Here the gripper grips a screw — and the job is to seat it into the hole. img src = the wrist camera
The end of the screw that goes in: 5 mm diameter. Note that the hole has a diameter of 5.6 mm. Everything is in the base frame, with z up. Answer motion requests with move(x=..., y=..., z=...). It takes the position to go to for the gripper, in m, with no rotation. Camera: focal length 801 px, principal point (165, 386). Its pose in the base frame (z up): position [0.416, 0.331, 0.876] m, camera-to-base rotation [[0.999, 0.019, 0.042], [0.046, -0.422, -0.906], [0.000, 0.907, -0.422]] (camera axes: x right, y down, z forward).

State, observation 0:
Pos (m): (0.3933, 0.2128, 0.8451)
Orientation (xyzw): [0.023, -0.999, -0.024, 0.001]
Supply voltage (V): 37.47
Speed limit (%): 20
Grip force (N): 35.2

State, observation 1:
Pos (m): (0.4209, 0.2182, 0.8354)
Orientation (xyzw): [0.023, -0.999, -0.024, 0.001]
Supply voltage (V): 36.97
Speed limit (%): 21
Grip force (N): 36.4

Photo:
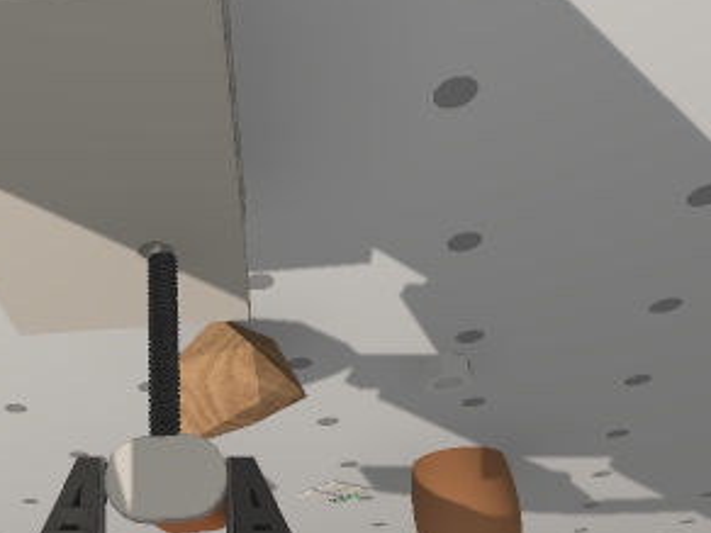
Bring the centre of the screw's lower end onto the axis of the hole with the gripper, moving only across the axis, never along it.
move(x=0.4198, y=0.2185, z=0.8354)

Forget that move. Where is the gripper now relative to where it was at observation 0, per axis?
(0.0276, 0.0054, -0.0097)
